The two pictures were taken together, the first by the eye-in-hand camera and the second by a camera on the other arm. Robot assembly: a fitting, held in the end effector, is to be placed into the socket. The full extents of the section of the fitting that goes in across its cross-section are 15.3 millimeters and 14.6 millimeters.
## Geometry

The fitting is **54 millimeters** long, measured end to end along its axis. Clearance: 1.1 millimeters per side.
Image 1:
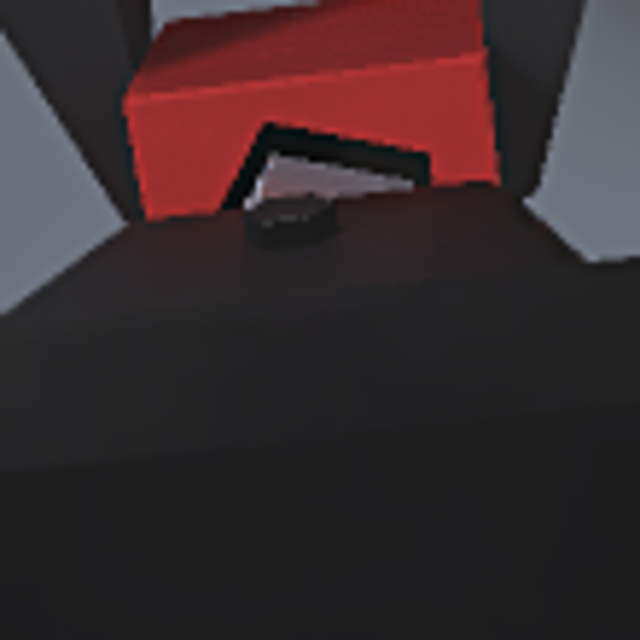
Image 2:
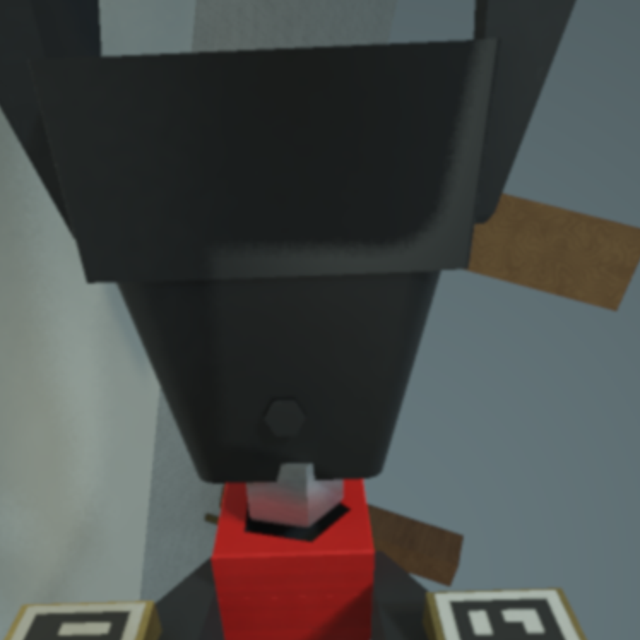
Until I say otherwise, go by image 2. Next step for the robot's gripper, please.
It's lined up and straight, so push it straight in.
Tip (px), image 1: (327, 257)
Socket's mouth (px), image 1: (327, 245)
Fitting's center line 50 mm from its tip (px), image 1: (270, 603)
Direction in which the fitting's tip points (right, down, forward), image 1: [0.02, -0.46, 0.89]
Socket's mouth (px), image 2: (293, 511)
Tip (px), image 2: (293, 502)
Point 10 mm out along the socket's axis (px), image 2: (289, 454)
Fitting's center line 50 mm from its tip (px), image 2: (270, 104)
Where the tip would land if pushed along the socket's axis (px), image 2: (293, 510)
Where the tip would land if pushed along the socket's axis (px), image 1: (328, 250)
